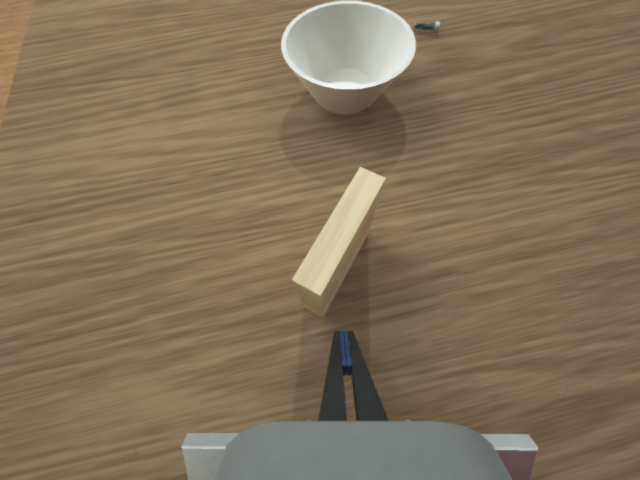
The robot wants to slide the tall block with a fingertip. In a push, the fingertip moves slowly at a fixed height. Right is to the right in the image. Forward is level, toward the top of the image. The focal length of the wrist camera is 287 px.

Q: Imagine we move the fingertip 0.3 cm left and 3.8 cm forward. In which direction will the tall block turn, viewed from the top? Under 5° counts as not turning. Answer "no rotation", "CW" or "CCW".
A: CW

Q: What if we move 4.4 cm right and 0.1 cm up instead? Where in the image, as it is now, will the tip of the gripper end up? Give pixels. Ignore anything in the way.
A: (414, 334)

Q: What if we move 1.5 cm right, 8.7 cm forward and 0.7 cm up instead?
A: (360, 207)
